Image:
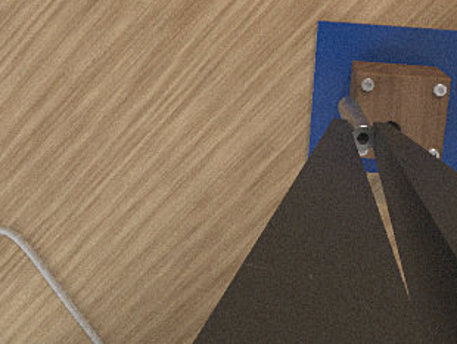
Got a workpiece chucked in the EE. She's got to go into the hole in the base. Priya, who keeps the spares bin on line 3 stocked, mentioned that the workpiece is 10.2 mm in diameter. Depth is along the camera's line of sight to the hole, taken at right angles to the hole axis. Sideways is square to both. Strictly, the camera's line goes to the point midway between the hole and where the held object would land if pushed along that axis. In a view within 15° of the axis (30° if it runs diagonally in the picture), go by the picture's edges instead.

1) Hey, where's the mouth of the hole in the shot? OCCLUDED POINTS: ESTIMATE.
(391, 132)

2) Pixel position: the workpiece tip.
(348, 106)

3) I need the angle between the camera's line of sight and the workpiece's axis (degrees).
24.0°

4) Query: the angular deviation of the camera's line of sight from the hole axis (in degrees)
27.8°

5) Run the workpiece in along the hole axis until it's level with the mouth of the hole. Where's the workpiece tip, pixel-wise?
(347, 100)

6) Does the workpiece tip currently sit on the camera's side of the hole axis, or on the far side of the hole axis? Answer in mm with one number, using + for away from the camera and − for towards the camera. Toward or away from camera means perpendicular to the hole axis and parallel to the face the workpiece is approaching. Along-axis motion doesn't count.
-23.1

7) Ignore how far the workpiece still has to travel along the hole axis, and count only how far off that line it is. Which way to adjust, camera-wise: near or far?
Far.

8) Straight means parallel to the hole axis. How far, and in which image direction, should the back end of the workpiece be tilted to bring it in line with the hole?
4.4° to the left

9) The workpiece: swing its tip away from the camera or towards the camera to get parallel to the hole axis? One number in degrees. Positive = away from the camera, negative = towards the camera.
2.1

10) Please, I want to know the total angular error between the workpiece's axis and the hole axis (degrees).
4.9°
